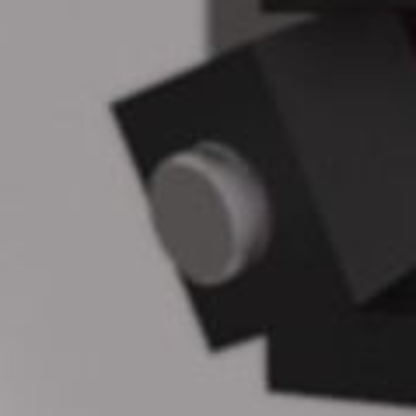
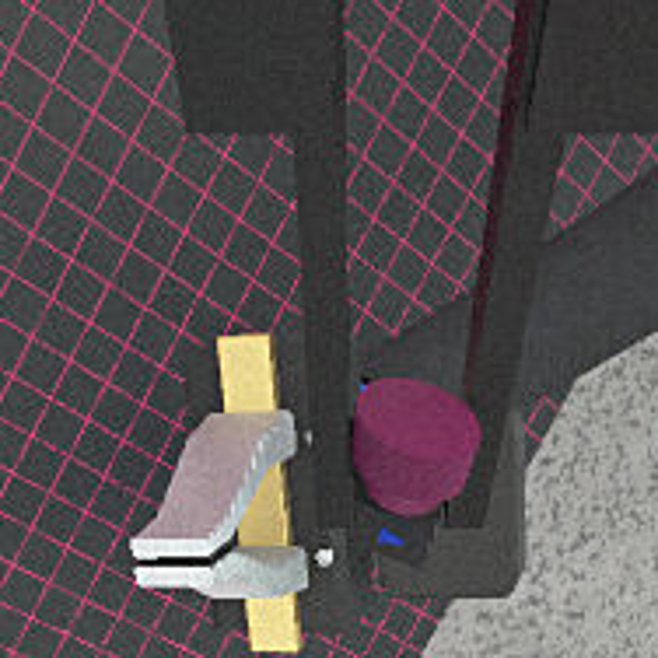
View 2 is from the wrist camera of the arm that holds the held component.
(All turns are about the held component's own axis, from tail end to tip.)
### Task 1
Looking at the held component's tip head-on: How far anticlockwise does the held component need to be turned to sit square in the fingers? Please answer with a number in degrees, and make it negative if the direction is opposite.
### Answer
-21.2
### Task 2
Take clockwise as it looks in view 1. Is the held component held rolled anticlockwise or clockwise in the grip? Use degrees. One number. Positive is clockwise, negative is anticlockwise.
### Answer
-21.2
